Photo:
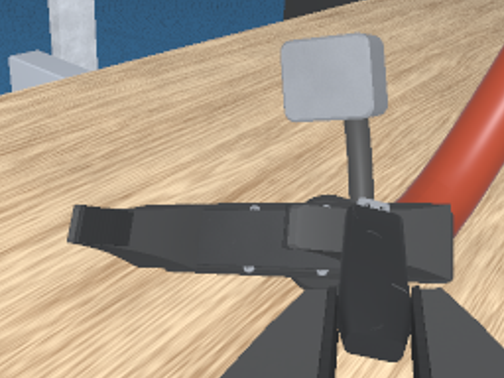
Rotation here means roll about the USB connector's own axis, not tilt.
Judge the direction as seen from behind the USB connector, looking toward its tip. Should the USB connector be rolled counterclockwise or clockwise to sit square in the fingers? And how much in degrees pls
Counterclockwise, 16°
